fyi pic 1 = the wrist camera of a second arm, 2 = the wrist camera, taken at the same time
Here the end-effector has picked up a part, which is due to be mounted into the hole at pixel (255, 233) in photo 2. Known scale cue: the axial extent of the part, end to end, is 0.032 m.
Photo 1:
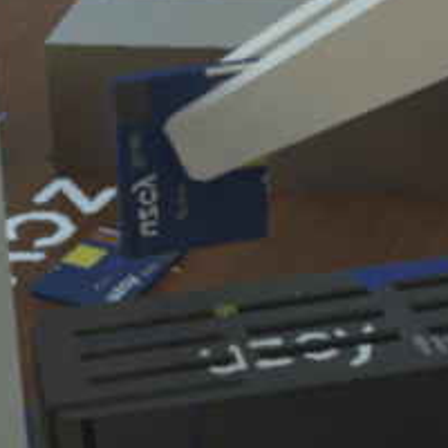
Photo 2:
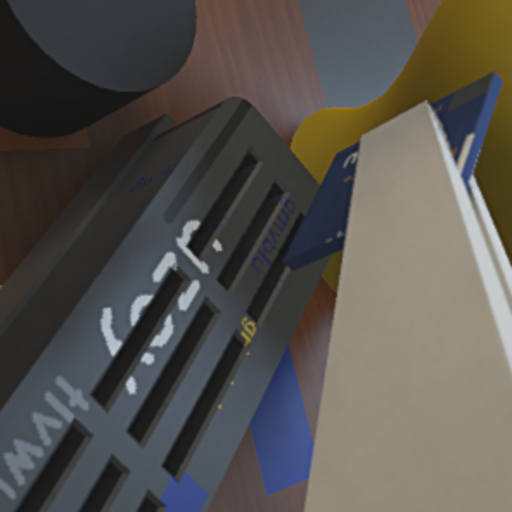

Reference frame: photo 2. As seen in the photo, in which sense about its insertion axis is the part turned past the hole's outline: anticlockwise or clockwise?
anticlockwise
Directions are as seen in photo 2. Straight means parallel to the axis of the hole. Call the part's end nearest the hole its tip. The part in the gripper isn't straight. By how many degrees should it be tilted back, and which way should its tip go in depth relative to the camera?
2°, tip toward the camera
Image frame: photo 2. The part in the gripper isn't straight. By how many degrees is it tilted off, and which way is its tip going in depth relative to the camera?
2°, tip away from the camera
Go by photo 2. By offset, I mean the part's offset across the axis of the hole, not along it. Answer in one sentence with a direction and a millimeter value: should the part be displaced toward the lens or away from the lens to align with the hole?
It should be displaced 8.0 mm away from the lens.
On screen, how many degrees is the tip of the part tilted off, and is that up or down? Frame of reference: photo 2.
3°, down
